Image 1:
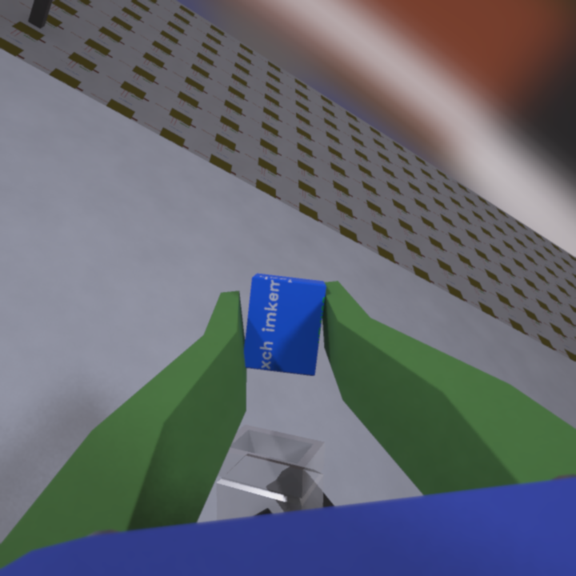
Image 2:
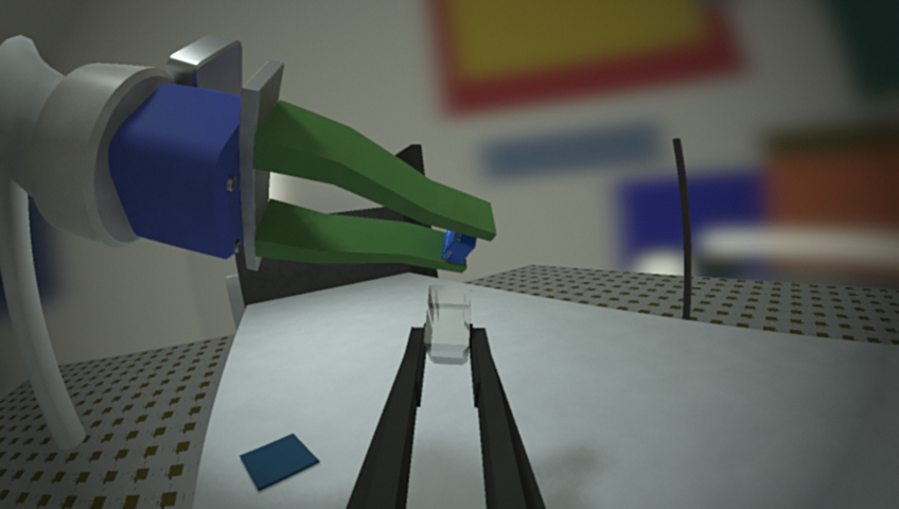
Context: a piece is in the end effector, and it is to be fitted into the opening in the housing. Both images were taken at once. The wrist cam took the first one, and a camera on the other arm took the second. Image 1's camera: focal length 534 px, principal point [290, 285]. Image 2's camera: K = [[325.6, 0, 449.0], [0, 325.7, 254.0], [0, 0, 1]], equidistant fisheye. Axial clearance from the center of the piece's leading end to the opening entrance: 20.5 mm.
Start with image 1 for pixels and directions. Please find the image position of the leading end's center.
[279, 367]
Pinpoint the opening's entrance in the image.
[271, 445]
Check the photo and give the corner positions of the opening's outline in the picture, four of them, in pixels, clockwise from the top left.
[228, 447], [248, 429], [313, 444], [297, 463]
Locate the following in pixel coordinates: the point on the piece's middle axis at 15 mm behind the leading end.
[286, 307]
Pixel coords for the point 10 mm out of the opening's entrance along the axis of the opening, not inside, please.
[271, 408]
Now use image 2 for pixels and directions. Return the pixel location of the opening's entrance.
[451, 299]
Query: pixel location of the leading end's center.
[457, 253]
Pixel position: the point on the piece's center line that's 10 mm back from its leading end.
[460, 234]
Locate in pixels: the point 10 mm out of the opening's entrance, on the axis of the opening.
[452, 277]
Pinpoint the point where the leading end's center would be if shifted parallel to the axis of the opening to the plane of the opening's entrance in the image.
[454, 298]
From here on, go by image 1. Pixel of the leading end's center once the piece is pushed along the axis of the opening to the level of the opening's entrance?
[278, 444]
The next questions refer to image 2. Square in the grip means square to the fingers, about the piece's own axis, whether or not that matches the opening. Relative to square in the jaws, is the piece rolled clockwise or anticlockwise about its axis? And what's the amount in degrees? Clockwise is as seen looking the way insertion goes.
5° clockwise
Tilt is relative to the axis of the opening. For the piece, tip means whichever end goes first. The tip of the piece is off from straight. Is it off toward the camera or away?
away
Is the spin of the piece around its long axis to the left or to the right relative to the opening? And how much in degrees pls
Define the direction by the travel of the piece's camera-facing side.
22° right
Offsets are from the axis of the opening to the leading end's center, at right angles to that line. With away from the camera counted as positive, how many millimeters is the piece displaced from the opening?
-1.3 mm
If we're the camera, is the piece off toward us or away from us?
toward us
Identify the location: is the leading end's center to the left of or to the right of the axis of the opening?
right
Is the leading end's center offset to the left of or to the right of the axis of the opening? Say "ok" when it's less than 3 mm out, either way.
ok
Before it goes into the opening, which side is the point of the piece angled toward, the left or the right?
It's angled toward the left.
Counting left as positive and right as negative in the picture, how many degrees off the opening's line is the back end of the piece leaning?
-7°
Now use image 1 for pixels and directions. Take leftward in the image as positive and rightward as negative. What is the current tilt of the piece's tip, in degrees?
6°
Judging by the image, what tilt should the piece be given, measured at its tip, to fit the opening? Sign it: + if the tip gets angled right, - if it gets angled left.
6°
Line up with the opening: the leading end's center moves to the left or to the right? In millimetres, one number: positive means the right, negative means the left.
-1.7
